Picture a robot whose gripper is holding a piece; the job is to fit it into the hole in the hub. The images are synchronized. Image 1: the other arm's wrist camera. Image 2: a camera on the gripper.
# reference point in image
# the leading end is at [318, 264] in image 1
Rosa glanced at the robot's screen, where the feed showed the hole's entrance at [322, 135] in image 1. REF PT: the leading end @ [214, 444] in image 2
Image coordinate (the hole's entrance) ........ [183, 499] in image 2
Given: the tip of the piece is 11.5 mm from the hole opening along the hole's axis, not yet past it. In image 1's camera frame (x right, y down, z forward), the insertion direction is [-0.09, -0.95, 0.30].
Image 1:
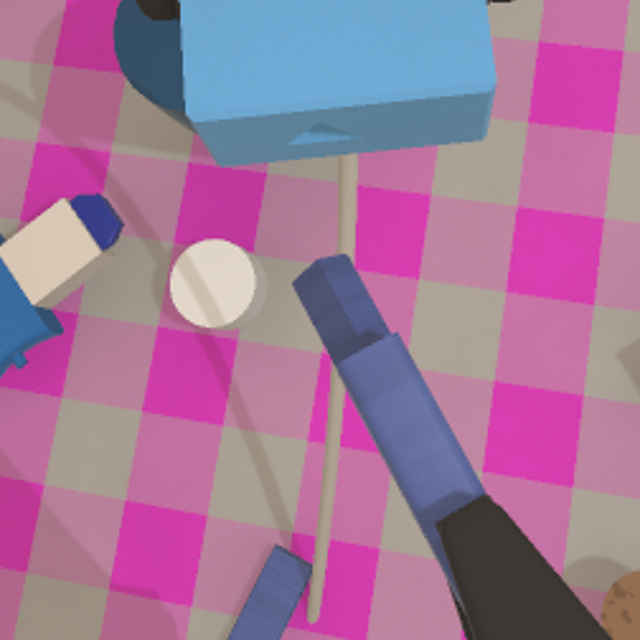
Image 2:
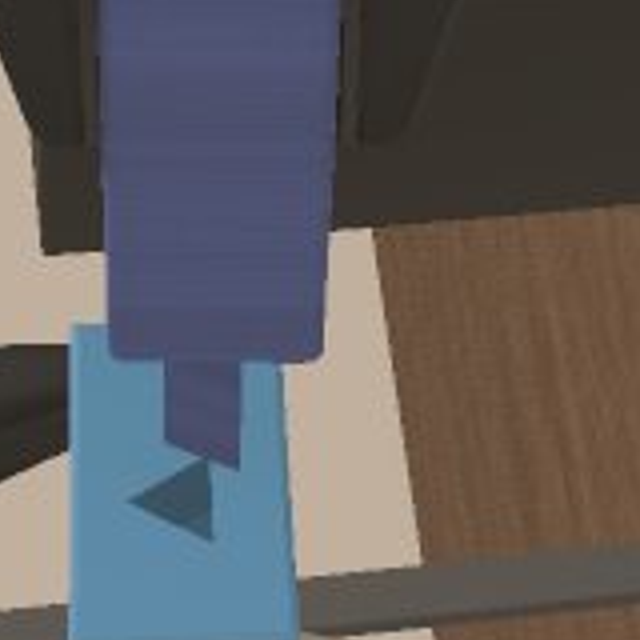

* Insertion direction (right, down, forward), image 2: [0.02, 0.52, 0.85]
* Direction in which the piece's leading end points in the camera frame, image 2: [-0.01, 0.82, 0.58]
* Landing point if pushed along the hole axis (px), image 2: [216, 517]
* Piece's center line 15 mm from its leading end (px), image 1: [398, 413]
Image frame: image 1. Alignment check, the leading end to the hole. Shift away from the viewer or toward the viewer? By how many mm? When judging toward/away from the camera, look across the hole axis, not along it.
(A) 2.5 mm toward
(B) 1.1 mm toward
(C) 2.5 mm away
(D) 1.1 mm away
A
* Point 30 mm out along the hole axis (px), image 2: [168, 280]
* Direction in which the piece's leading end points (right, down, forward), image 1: [-0.48, -0.84, 0.25]
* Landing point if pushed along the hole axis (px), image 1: [308, 144]
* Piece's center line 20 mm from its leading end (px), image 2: [217, 191]
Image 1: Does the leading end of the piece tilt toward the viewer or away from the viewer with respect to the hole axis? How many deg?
Toward, 1 degree
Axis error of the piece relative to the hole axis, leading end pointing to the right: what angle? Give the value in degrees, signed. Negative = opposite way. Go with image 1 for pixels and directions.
-23
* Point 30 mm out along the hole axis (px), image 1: [351, 473]
